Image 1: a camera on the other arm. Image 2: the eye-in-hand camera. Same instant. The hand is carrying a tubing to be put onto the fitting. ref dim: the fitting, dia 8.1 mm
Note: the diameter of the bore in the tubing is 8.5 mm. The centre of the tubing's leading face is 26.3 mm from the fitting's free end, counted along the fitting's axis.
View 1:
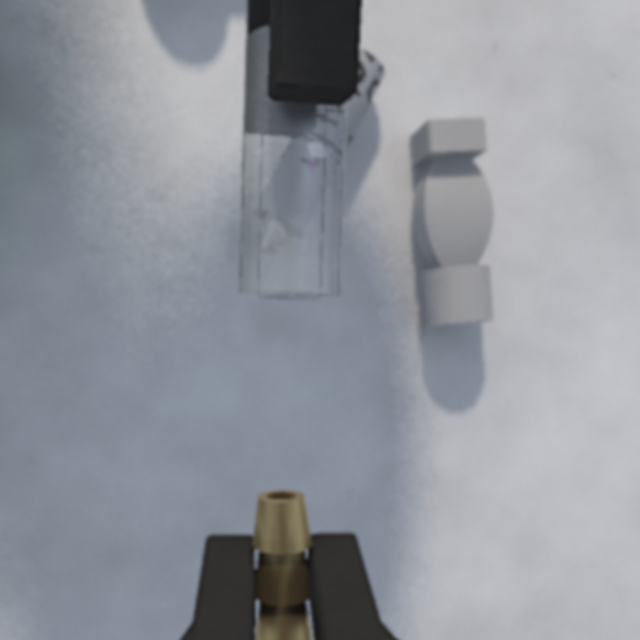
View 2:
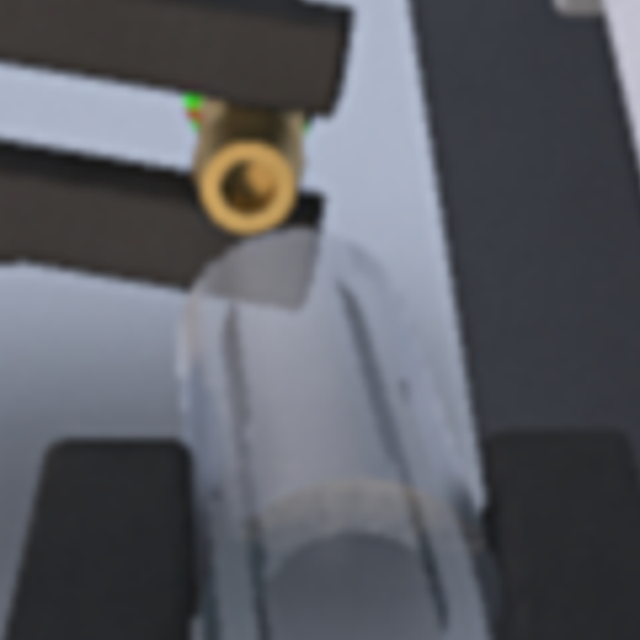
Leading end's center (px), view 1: [289, 297]
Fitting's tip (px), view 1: [281, 495]
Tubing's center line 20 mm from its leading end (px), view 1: [293, 144]
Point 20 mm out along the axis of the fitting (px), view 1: [279, 346]
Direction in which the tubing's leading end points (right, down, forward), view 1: [-0.03, 1.00, 0.07]
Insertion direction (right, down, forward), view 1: [0.02, 0.99, 0.14]
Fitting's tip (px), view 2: [248, 187]
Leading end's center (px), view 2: [294, 338]
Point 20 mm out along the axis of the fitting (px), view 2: [245, 274]
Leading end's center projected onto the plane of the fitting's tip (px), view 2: [291, 214]
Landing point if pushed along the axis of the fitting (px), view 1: [291, 489]

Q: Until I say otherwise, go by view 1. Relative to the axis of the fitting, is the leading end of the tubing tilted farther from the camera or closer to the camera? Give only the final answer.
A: Closer

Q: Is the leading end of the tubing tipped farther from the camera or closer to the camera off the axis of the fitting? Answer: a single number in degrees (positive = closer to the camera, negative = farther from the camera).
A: 4

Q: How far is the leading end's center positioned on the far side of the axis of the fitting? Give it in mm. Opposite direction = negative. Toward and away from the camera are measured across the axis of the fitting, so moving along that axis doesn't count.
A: 3

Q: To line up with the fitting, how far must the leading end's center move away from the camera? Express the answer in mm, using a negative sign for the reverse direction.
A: -3

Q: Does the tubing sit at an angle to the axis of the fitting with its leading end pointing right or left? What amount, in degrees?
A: Left, 2°

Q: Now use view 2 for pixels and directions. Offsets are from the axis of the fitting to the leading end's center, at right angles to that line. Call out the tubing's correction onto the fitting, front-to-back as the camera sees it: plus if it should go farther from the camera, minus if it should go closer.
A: -2 mm

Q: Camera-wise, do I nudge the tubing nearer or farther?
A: nearer
